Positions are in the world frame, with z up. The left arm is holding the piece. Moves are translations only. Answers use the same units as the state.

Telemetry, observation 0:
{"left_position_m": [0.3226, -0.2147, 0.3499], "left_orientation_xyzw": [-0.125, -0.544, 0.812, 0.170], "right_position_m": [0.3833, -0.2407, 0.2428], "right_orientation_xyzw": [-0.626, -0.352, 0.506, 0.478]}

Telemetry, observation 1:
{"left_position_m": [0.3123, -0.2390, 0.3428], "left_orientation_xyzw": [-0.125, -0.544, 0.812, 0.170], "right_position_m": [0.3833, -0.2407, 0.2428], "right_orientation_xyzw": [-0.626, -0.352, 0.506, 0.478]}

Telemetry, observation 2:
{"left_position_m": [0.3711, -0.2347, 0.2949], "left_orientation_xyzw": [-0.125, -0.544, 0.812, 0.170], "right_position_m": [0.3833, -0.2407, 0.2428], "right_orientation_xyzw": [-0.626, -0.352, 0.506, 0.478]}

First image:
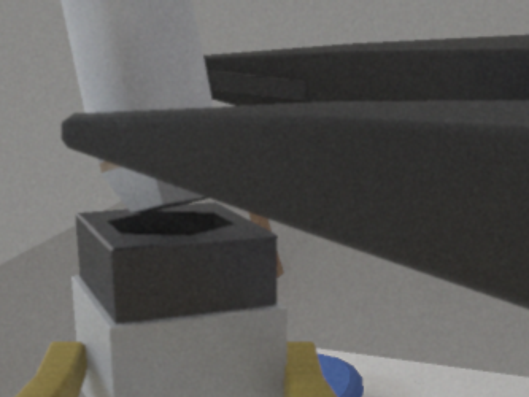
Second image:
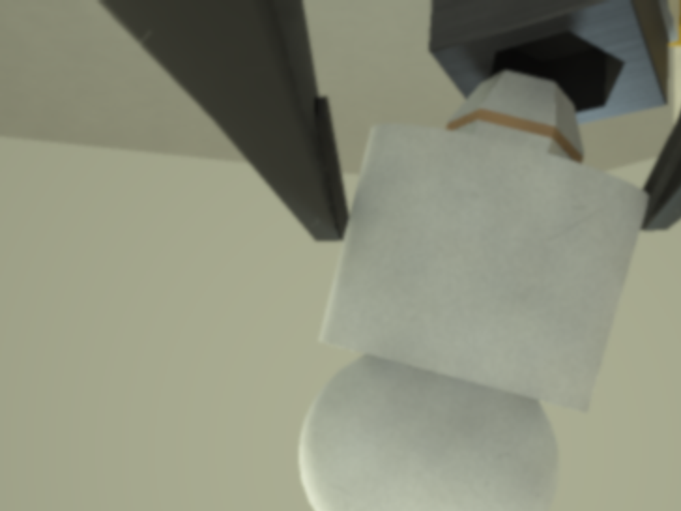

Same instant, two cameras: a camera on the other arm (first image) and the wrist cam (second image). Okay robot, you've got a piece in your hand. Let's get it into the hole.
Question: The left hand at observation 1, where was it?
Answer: [0.3123, -0.2390, 0.3428]

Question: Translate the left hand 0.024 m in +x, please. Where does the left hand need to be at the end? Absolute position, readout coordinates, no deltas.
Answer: [0.3951, -0.2347, 0.2949]
